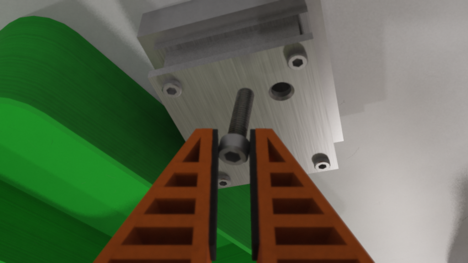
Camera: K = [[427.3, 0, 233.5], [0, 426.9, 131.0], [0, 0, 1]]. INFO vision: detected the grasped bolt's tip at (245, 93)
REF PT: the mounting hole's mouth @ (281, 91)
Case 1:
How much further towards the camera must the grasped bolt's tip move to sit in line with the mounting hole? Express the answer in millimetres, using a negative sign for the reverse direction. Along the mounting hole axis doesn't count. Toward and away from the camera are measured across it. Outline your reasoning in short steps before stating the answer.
Leading end at (245, 93), mounting hole at (281, 91)
Gap along the axis ≈ 8.3 mm
Pushed straight in, it lands at (245, 73)
Its miss has a component of 20.5 px nearer to the camera
Scale that way ≈ 2.49 px/mm
Offset = 20.5 / 2.49 = 8.2 mm
Final answer: -8.2
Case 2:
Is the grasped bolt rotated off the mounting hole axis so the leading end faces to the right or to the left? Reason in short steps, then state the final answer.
Leading end at (245, 93)
20 mm back along its center line: (234, 148)
If it were straight, that would be at (247, 149)
The difference has a component of 13.1 px to the left
At about 4.01 px/mm, that's 13.1 / 4.01 = 3.3 mm
Its back end leans asin(3.3 / 20) = 9° that way, so its leading end points to the right
Final answer: right
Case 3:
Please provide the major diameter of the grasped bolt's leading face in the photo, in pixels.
17 px
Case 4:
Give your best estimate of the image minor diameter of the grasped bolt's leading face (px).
12 px
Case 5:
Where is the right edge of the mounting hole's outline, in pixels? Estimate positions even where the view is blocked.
(291, 90)
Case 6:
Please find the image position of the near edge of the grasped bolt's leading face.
(245, 87)
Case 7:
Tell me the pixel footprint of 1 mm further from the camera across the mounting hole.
2.4
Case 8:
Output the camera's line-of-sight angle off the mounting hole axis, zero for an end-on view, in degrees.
44°
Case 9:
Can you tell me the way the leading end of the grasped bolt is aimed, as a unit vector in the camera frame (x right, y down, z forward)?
[0.16, -0.74, 0.65]
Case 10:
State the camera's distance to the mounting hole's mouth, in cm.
13.2 cm
